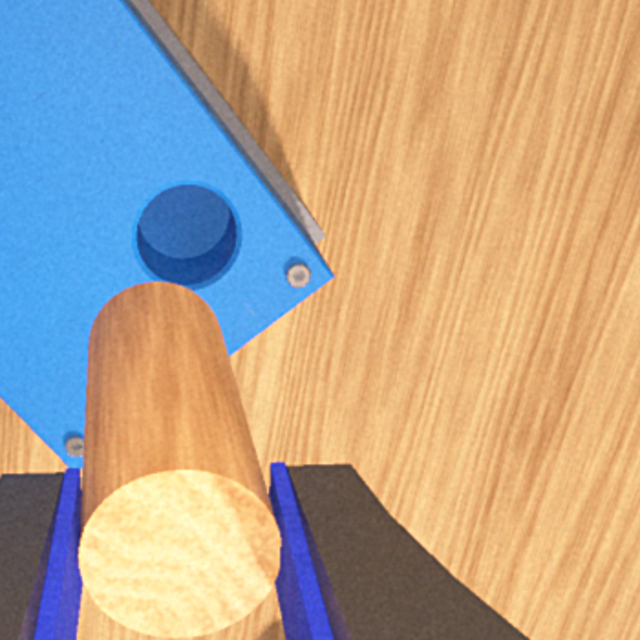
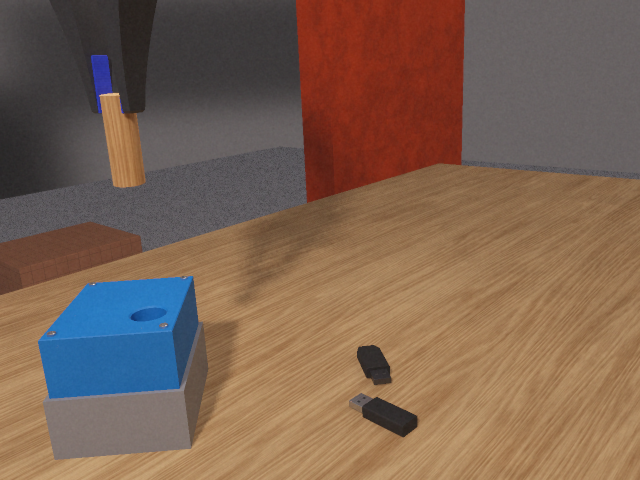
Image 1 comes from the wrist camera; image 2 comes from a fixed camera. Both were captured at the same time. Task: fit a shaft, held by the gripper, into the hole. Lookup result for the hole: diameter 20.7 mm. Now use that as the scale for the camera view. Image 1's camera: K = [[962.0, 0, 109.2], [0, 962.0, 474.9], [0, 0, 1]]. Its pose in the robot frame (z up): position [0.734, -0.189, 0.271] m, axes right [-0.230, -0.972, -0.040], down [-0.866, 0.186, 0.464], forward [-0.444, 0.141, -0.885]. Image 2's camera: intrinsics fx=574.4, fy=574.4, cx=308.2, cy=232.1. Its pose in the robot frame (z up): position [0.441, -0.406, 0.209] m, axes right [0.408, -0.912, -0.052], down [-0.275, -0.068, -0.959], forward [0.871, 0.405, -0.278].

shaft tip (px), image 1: [155, 346]
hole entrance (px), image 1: [186, 237]
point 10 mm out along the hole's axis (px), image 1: [188, 249]
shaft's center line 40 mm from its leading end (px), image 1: [173, 503]
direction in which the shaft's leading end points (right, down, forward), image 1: [0.00, -0.49, 0.87]
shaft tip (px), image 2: [129, 183]
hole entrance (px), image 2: [148, 313]
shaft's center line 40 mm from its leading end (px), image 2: [119, 111]
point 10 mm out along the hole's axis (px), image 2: [146, 297]
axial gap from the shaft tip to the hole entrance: 77 mm
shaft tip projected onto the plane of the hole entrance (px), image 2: [147, 308]
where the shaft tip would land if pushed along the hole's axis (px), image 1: [154, 215]
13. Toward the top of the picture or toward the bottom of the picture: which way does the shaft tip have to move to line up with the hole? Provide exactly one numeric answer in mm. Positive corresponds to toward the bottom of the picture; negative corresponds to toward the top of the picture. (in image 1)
4
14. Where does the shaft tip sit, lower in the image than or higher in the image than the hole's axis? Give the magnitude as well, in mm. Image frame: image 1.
higher, 4 mm
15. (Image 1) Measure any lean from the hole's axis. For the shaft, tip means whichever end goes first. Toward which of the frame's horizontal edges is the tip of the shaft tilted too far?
Toward the top edge
